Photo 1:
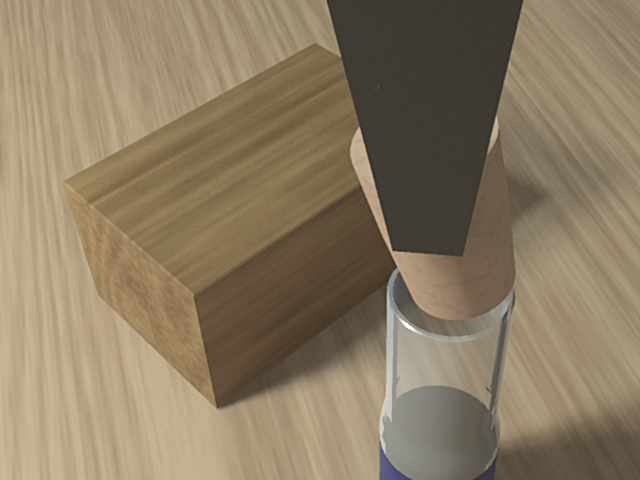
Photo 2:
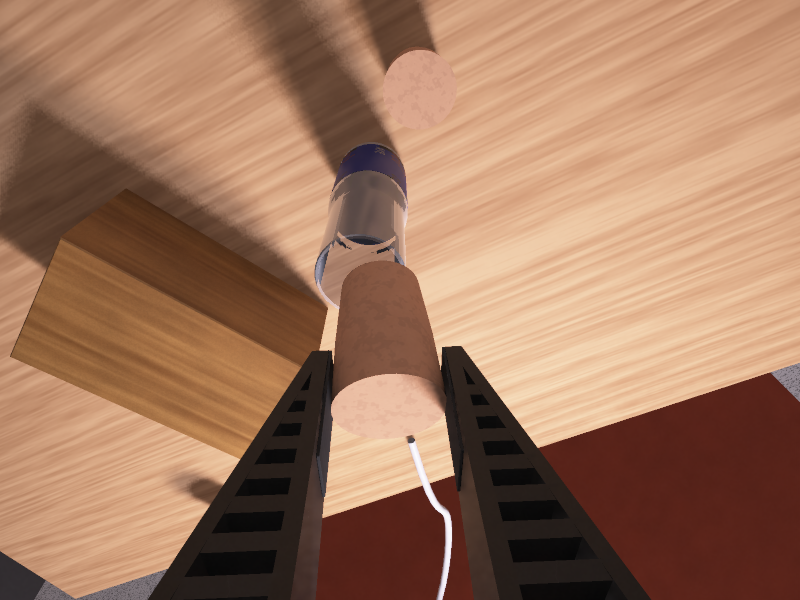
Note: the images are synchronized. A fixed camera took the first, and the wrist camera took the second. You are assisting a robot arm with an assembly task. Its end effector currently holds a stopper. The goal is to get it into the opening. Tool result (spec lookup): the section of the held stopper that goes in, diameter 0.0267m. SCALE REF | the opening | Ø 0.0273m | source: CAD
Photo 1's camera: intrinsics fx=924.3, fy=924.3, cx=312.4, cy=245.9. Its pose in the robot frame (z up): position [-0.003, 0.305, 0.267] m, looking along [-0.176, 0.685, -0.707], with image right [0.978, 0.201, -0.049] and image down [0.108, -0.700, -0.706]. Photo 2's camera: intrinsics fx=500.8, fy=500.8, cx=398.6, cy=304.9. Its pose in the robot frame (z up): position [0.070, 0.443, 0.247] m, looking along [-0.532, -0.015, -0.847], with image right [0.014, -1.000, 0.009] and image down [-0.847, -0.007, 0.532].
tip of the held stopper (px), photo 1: (461, 277)
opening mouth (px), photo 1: (450, 291)
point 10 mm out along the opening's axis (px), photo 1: (453, 261)
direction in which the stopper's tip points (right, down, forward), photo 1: [0.29, 0.66, 0.69]
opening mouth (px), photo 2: (360, 277)
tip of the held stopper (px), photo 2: (380, 290)
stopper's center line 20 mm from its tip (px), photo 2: (384, 340)
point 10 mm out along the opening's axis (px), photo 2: (358, 292)
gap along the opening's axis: 12 mm
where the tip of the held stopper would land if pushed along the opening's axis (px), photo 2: (381, 270)
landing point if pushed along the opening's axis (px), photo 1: (458, 314)

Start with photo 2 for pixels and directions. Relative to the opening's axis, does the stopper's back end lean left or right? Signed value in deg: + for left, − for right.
-5

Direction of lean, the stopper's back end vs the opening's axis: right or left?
right

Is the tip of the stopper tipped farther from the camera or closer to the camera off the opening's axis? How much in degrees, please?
13 degrees closer

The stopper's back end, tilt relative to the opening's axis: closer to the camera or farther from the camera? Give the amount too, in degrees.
13 degrees farther

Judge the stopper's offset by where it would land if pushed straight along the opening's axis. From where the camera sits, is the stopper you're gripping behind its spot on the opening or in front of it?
In front

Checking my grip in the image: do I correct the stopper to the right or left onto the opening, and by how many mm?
Left, 7 mm

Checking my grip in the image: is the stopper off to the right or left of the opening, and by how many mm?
Right, 7 mm

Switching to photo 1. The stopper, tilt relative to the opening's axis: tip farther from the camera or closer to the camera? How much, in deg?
4 degrees farther

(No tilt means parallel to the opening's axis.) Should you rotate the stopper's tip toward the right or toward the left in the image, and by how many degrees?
Toward the left, 13°

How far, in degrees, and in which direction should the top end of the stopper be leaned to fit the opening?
13° to the right
